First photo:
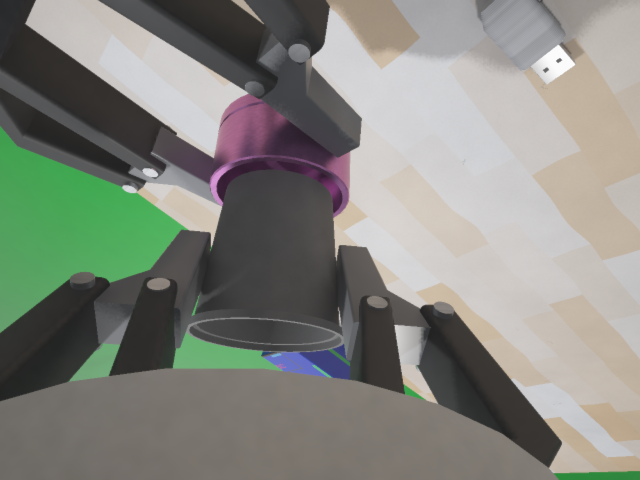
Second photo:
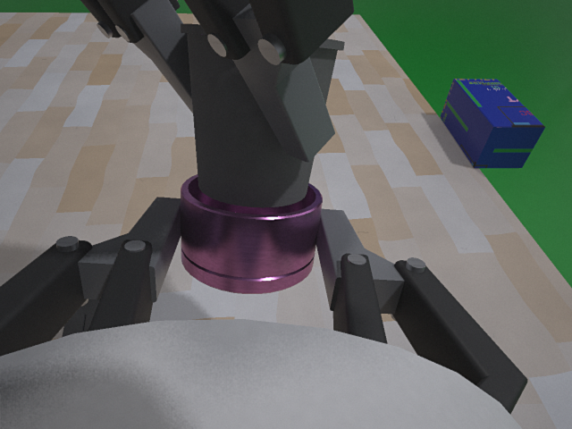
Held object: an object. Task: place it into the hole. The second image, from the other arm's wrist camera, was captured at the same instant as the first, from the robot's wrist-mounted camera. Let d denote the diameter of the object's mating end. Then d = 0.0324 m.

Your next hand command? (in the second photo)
It's lined up and straight, so guide it straight in.
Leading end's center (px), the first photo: [279, 199]
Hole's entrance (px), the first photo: [279, 197]
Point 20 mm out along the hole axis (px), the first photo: [274, 257]
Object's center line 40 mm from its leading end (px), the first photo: [267, 329]
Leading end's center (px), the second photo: [253, 186]
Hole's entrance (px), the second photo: [253, 189]
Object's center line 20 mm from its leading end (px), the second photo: [258, 120]
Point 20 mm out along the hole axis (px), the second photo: [257, 122]
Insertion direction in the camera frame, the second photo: [-0.10, 0.91, 0.39]
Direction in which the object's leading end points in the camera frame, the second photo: [-0.10, 0.91, 0.39]
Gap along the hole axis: 1 mm
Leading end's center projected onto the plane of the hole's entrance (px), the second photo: [253, 189]
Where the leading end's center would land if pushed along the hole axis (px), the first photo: [279, 197]
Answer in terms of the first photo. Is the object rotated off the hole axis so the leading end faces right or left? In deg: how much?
0 degrees
